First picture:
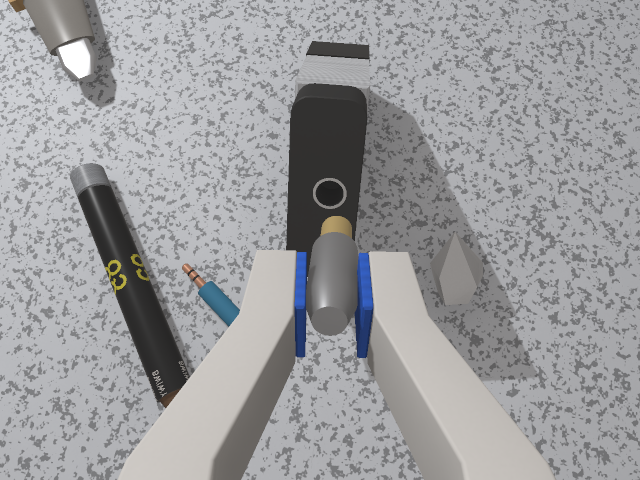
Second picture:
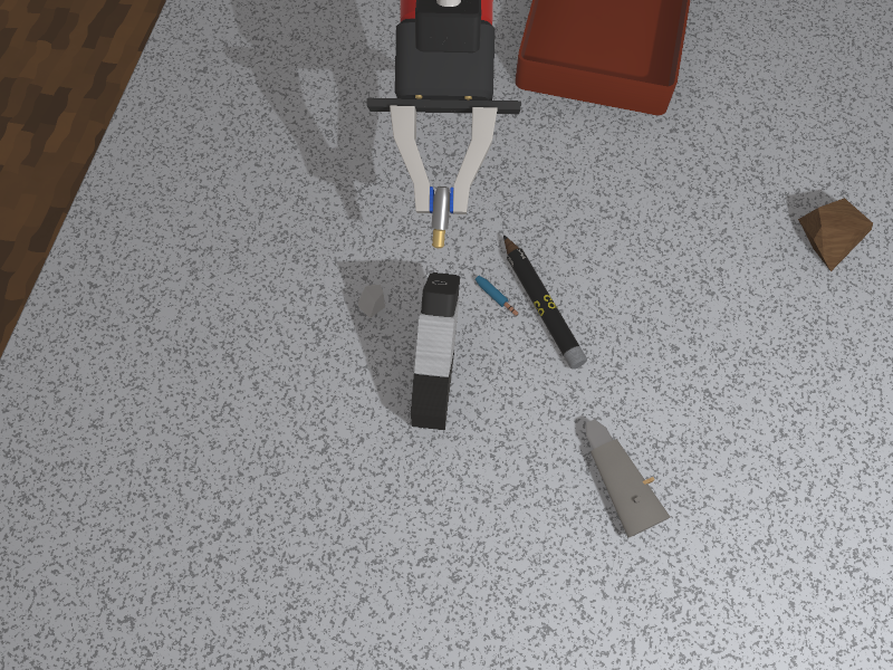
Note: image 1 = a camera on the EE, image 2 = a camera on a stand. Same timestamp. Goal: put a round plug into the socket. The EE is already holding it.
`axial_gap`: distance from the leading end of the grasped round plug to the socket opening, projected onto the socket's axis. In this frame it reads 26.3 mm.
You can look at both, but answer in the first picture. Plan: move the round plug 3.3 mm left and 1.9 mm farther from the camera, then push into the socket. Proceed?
Yes. It's already straight, so go ahead.
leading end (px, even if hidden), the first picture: x=336, y=227
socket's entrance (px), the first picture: x=329, y=193
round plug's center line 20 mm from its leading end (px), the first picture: x=333, y=264
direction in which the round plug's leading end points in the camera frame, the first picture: [0.07, -0.49, 0.87]
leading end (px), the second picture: x=437, y=247
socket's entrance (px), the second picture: x=439, y=282
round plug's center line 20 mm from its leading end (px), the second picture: x=440, y=219
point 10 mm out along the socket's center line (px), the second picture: x=440, y=269
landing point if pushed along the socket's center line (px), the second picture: x=434, y=283
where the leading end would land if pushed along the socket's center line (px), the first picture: x=340, y=189
